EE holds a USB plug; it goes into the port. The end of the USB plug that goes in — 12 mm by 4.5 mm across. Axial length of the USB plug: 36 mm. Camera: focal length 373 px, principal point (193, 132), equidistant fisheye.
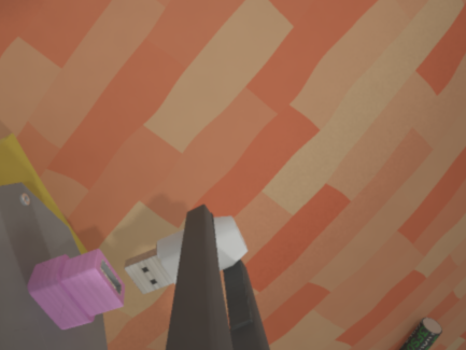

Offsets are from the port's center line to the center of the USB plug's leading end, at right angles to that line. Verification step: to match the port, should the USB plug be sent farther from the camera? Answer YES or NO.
YES
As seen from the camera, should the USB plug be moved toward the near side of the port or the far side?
far
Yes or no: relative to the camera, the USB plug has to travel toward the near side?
No
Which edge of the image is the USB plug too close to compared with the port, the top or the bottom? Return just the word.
bottom
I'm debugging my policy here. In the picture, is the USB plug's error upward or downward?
Downward
